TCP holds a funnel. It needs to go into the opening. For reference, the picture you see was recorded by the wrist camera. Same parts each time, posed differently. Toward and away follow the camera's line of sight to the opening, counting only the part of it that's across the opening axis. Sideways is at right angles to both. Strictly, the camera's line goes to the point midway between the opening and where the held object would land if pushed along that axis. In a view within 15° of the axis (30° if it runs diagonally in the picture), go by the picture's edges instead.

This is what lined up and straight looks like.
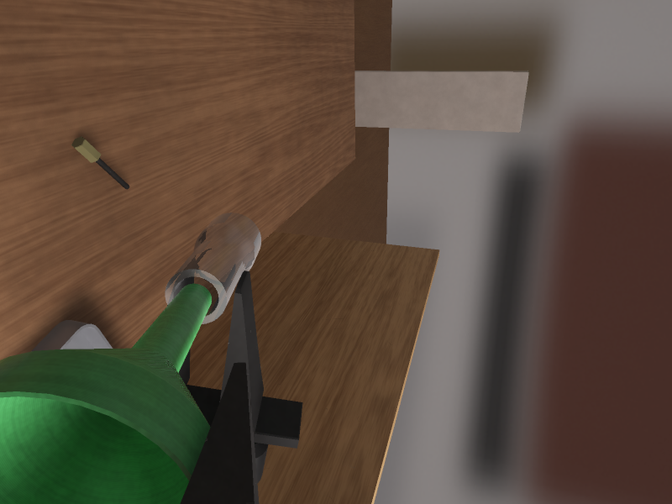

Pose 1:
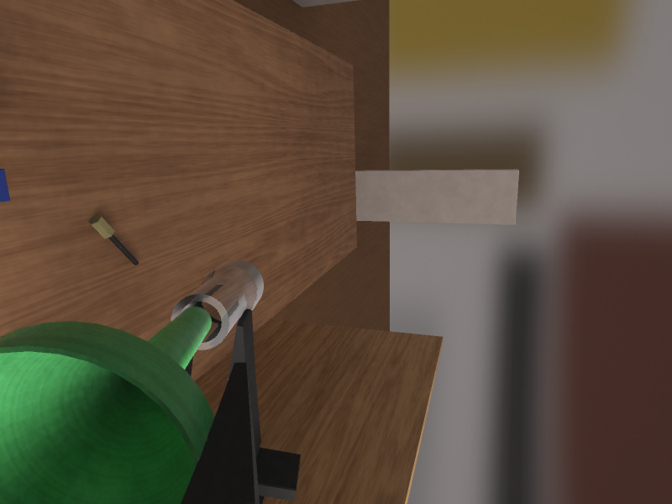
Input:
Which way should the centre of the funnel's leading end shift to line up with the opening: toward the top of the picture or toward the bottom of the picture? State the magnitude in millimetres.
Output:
Down, 1.8 mm
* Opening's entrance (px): x=200, y=322

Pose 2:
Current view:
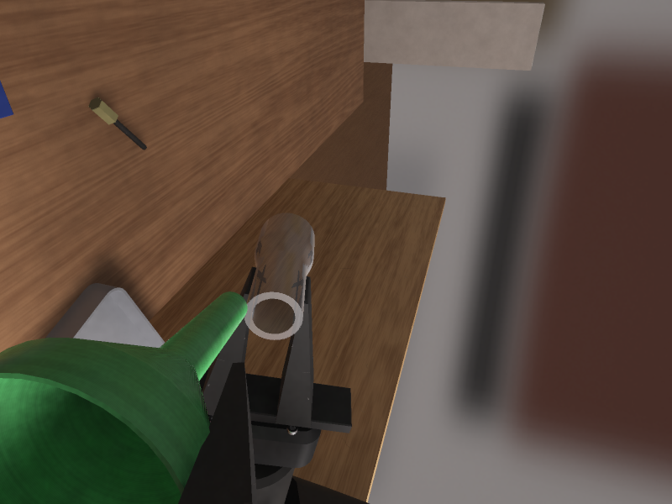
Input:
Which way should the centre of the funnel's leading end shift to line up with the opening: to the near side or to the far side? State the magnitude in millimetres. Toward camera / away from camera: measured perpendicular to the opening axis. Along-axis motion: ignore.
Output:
Far side, 2.3 mm
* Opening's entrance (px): x=273, y=316

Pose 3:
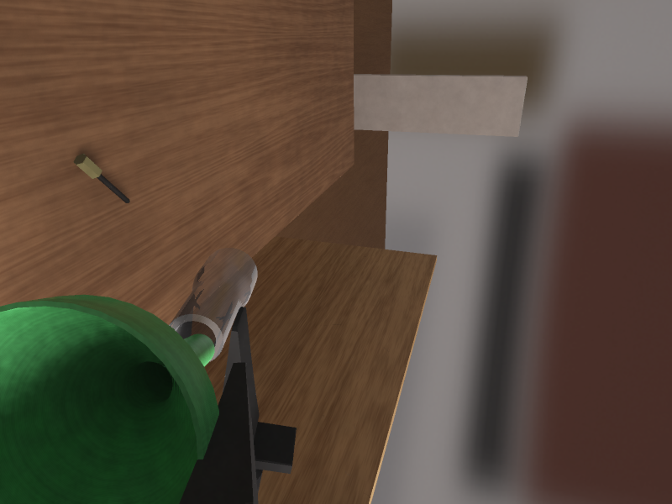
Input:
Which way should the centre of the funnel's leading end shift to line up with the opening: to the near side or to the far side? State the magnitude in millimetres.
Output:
Far side, 1.8 mm
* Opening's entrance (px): x=194, y=339

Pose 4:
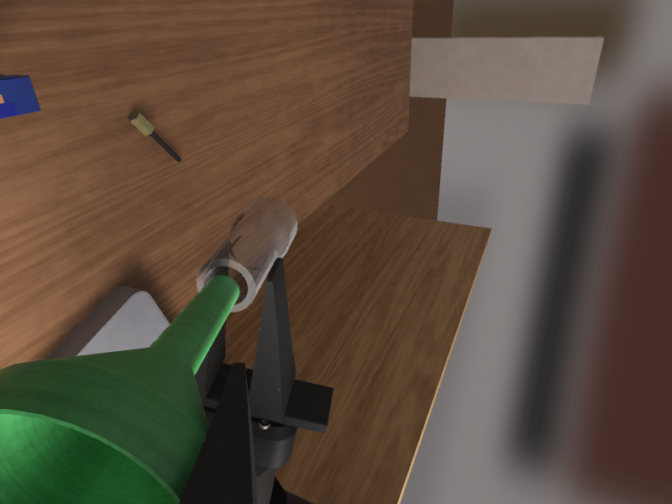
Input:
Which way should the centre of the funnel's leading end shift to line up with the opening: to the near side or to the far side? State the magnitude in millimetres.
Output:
Far side, 0.3 mm
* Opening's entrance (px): x=225, y=286

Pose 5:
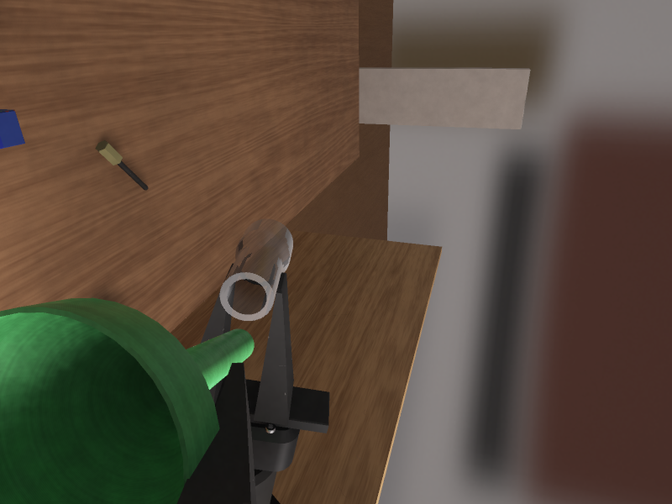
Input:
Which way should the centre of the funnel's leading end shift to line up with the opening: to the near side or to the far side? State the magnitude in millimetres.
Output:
Near side, 6.0 mm
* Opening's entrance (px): x=246, y=297
